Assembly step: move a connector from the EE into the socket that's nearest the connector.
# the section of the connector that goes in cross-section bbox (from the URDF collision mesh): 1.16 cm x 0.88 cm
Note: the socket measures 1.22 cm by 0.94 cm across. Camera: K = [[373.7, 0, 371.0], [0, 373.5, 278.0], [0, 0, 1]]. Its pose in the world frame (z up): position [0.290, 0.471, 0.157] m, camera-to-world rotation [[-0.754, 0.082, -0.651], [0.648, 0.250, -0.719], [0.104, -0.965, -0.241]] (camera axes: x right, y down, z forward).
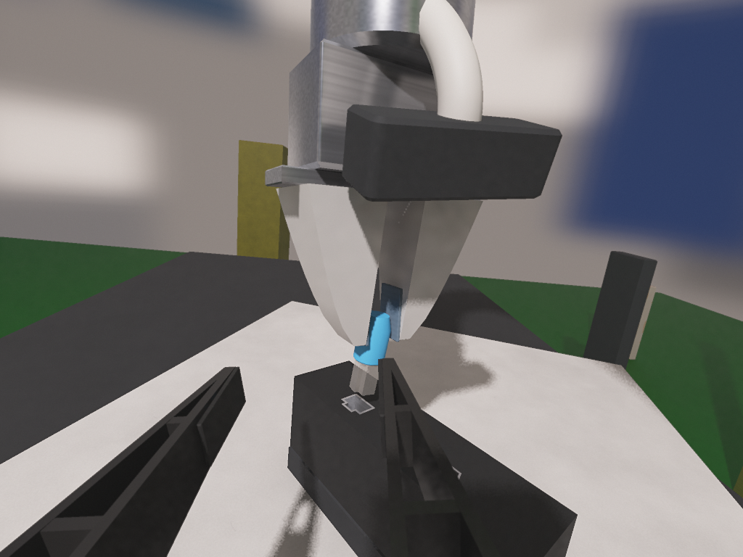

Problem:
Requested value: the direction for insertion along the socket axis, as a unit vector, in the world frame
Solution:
[0.00, 0.00, -1.00]
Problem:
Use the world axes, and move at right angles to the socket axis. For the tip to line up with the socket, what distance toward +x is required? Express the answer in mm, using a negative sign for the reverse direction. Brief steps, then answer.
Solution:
Move to the right ≈ -1.1 mm, along [-0.74, 0.67, 0.00]
Move further from the camera ≈ -0.7 mm, along [-0.67, -0.74, 0.00]
x: -1.1 × -0.74 + -0.7 × -0.67 = 1.3 mm
Answer: 1.3
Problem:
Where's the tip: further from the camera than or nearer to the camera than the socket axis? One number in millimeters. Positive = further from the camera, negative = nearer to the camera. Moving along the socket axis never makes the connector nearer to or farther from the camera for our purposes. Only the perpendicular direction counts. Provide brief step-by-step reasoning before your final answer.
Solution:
Tip at (361, 388), socket at (357, 403)
Gap along the axis ≈ 7.5 mm
Pushed straight in, it lands at (360, 403)
Its miss has a component of 0.8 px further from the camera
Scale that way ≈ 1.21 px/mm
Offset = 0.8 / 1.21 = 0.7 mm
Answer: 0.7
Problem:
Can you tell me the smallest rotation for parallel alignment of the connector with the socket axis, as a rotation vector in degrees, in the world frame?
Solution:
[2, 6, 0]
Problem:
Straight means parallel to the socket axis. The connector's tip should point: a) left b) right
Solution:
b
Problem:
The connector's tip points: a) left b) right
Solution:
a
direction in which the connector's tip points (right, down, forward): [-0.20, 0.96, 0.19]
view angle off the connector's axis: 63°
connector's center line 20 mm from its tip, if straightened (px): (366, 349)
